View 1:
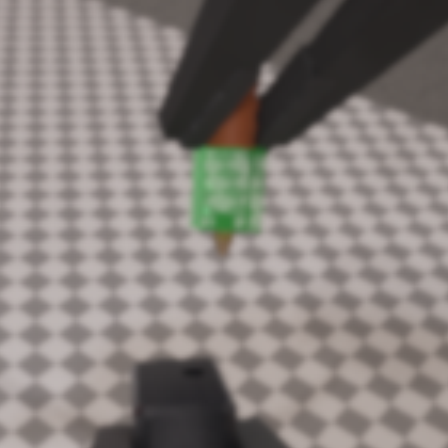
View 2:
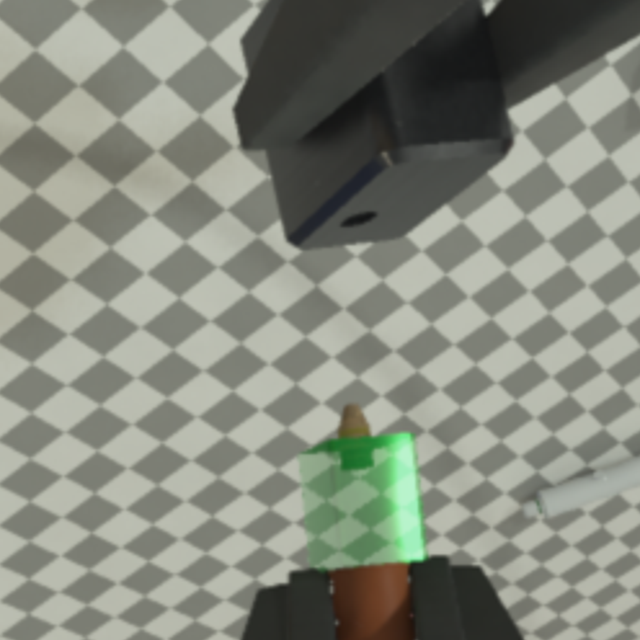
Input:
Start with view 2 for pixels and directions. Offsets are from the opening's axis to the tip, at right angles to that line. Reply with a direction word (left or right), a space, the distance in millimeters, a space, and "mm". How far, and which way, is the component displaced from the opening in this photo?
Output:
left 6.0 mm

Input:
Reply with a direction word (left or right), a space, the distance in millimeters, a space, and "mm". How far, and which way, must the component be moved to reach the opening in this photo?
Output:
right 6.0 mm

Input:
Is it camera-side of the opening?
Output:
Yes.

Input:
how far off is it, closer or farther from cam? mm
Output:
closer, 2.6 mm

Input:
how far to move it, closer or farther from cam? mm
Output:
farther, 2.6 mm

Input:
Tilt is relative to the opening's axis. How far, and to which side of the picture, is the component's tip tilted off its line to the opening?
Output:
7° to the right

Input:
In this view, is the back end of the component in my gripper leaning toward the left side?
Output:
Yes
